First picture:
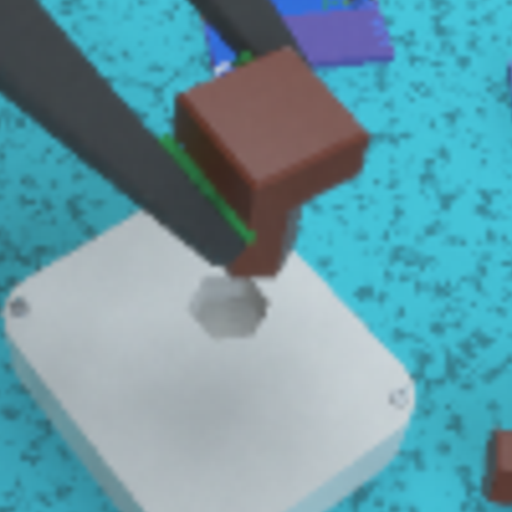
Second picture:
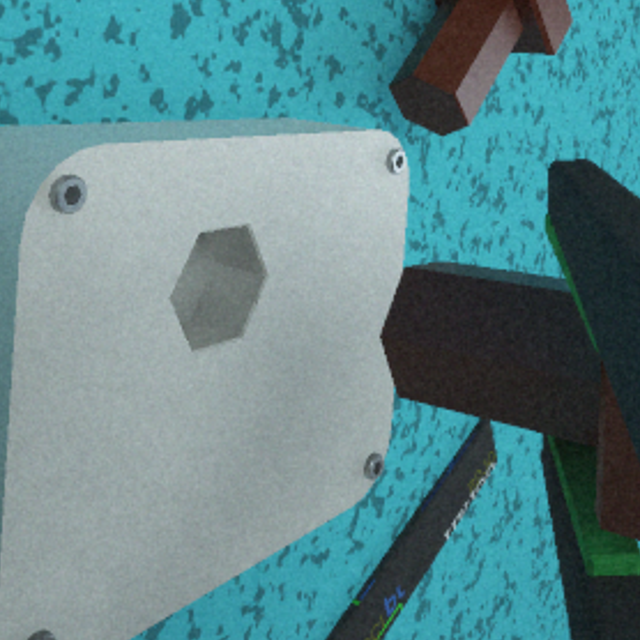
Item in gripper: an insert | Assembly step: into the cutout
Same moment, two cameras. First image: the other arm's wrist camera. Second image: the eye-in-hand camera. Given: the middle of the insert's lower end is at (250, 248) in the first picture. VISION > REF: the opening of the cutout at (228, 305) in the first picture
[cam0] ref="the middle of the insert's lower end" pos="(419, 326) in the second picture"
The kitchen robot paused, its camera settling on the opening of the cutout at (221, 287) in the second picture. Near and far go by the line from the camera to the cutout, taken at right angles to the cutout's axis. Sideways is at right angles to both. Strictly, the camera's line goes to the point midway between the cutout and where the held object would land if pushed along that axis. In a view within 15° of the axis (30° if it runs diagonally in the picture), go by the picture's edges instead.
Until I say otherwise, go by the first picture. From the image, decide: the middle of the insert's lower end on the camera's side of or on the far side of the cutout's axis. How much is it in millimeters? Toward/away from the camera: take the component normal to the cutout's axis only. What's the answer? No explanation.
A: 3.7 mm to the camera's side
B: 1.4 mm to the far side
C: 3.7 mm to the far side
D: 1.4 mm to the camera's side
A
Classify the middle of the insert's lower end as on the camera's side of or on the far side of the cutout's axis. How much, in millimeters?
3.7 mm to the camera's side
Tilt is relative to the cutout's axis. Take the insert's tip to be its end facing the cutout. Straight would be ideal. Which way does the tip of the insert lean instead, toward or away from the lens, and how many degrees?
Toward the lens, 2°
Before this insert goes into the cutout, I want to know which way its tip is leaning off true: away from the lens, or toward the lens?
Toward the lens
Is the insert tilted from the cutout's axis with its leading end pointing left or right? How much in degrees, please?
3° left
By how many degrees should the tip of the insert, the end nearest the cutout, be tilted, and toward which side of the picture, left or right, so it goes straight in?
3° to the right
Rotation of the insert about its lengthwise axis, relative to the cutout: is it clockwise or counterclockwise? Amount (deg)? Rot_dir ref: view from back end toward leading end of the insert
4° clockwise
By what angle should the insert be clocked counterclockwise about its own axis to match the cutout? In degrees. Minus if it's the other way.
4
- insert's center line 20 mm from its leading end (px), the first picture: (260, 187)
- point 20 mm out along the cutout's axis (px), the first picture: (232, 256)
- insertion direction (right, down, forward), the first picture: [-0.05, 0.57, 0.82]
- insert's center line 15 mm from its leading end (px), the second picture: (527, 347)
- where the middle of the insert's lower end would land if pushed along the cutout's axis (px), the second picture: (247, 279)
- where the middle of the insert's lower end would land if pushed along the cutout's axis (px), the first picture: (244, 321)
